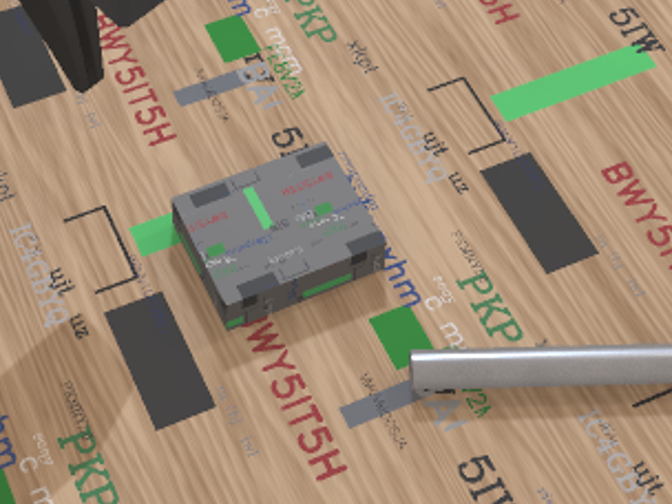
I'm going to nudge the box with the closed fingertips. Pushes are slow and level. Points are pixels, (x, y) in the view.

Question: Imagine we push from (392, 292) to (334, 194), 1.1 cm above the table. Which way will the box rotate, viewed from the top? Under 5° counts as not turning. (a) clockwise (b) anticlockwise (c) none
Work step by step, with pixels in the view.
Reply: In the view, it goes mostly up.
The center of mass is at (277, 233).
The push's line passes right of the center of mass.
Pushing up, right of the center of mass, turns it counterclockwise.
Answer: b
